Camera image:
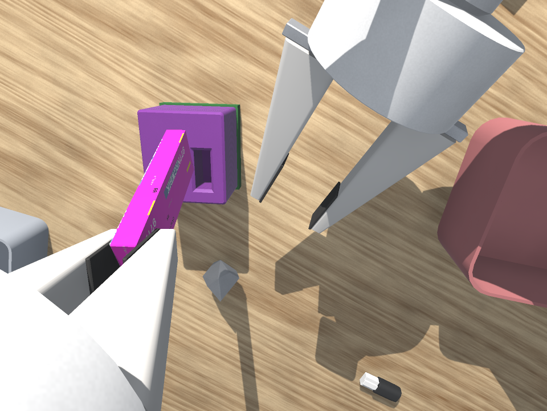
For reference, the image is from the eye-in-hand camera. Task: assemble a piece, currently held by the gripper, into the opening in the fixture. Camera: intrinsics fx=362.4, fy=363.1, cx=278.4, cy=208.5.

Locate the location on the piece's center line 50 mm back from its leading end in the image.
(156, 209)

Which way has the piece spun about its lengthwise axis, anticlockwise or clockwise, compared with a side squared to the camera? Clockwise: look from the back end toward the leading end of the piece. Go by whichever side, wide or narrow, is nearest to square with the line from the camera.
anticlockwise

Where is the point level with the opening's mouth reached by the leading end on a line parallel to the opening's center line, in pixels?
(201, 138)

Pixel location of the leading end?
(181, 150)

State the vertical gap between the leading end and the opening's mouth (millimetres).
41.6 mm

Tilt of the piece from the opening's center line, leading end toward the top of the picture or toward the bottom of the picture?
up

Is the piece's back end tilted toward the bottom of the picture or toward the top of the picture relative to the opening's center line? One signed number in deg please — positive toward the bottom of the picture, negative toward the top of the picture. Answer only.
23.1

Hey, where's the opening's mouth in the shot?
(201, 170)

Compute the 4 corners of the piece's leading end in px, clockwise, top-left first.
(167, 130), (185, 130), (193, 168), (177, 168)

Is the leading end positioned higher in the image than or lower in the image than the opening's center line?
higher

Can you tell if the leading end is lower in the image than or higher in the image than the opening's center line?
higher

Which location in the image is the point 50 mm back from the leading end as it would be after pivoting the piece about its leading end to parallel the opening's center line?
(143, 171)

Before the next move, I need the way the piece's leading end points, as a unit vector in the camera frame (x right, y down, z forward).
[0.04, -0.69, 0.73]

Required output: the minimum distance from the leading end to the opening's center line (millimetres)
22.8 mm
